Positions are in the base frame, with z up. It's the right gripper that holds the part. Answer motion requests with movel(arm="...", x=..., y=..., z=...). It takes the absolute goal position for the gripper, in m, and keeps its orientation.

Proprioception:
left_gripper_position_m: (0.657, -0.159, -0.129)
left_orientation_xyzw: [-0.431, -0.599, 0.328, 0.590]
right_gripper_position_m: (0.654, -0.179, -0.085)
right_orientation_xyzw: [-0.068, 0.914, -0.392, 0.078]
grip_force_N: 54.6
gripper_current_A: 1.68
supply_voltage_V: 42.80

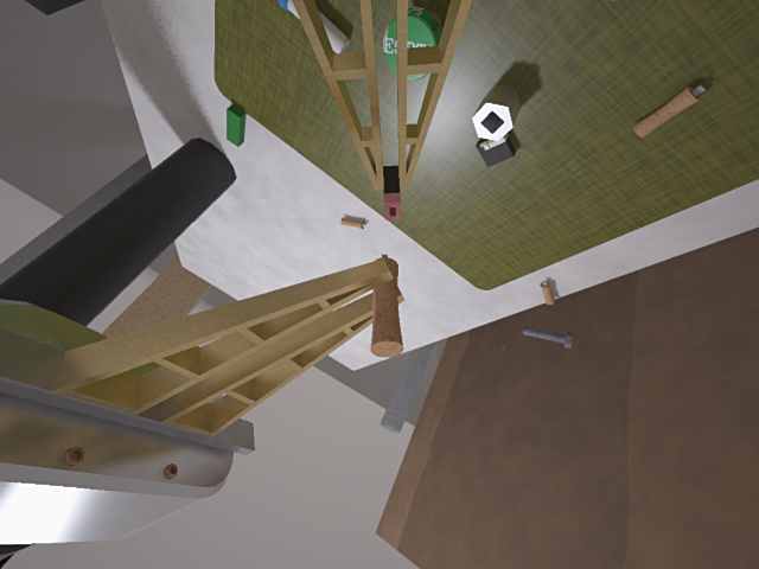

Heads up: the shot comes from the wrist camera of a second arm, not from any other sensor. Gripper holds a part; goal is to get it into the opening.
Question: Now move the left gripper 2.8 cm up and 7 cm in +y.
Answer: movel(arm="left", x=0.657, y=-0.089, z=-0.101)
